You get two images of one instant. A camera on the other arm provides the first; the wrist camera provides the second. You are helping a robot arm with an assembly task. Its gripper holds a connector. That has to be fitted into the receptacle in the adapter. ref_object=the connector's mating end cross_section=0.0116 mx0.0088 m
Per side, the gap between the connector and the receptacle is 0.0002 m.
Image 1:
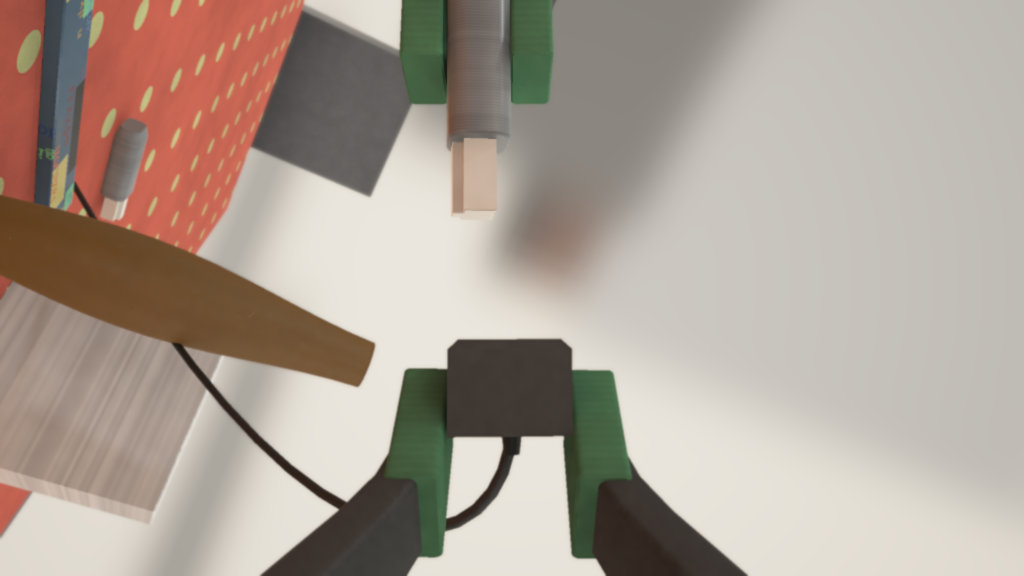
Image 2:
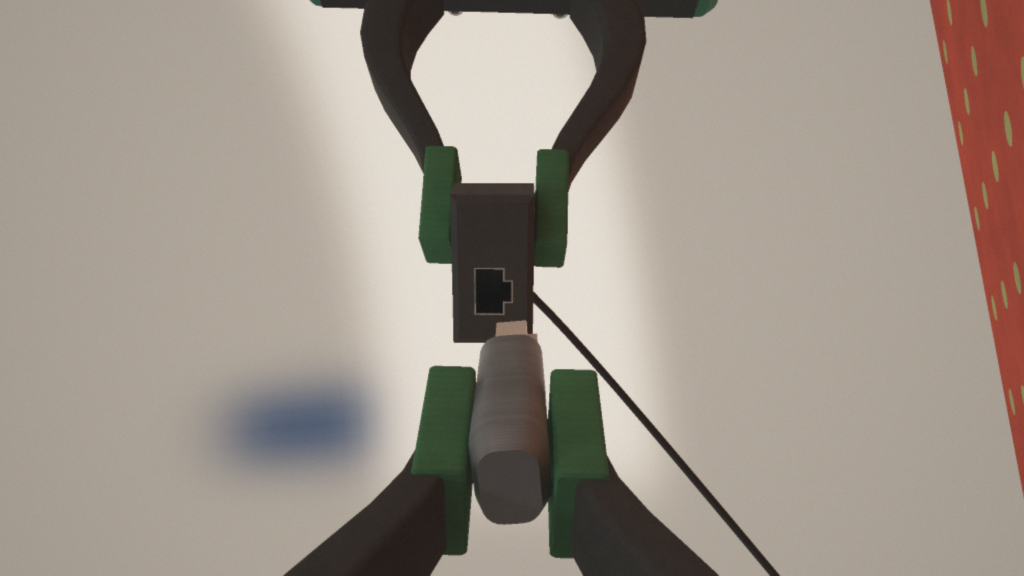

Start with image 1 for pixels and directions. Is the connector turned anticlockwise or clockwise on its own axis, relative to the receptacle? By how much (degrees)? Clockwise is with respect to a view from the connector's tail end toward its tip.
6 degrees anticlockwise
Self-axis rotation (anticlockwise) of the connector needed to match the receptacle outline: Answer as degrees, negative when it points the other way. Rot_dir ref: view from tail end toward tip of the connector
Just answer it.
-6
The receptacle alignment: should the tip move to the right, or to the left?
right
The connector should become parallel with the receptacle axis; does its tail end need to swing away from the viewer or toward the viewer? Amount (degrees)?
0 degrees
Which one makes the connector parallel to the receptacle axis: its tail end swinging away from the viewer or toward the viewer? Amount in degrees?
0 degrees
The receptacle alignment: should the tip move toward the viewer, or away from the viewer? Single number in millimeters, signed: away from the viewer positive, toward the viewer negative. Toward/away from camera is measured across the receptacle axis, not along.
-4
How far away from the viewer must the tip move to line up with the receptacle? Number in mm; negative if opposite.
-4
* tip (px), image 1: [478, 215]
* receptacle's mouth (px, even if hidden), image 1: [511, 340]
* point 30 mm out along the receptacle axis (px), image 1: [510, 193]
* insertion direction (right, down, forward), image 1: [0.01, 1.00, -0.09]
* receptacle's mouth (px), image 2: [489, 291]
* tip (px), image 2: [513, 345]
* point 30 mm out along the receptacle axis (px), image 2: [483, 336]
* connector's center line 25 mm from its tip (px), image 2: [512, 395]
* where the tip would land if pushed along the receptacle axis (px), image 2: [514, 305]
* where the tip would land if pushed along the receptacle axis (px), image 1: [478, 341]
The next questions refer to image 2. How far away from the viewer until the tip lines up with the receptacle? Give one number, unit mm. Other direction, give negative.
-3
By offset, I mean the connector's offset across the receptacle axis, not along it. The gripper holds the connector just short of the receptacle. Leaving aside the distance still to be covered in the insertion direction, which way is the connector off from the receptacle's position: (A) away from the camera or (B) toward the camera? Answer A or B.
A
